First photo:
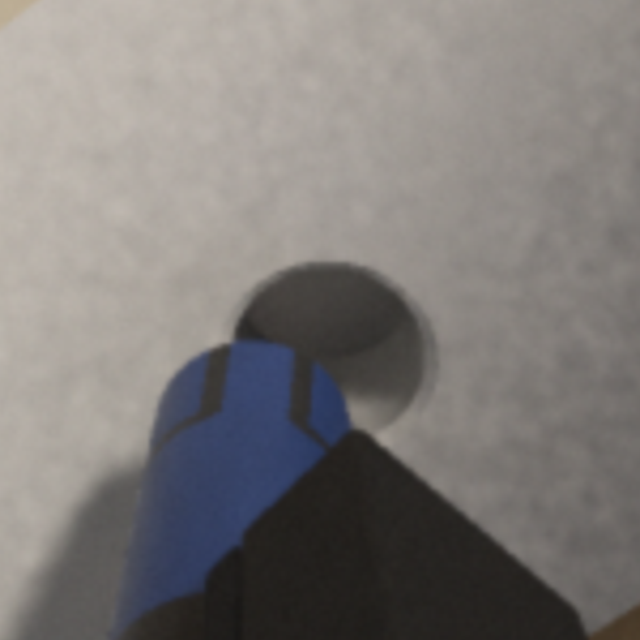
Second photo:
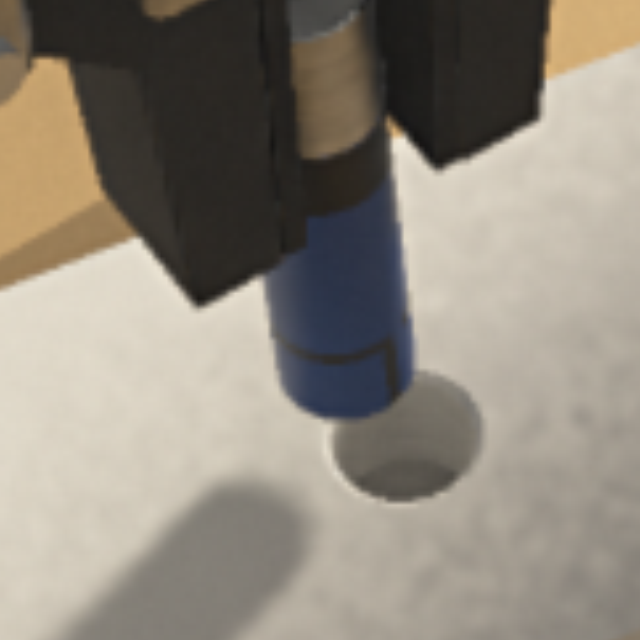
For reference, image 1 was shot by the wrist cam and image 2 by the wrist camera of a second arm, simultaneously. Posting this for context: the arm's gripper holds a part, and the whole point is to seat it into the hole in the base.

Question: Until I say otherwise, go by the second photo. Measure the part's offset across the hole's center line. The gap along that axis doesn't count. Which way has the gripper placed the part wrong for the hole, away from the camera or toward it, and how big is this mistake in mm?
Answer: Away from the camera, 1.3 mm.
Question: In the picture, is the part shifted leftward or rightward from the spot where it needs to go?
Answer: It's shifted leftward.
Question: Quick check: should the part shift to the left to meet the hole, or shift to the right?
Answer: It should shift to the right.
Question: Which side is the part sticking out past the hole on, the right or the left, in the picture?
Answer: left
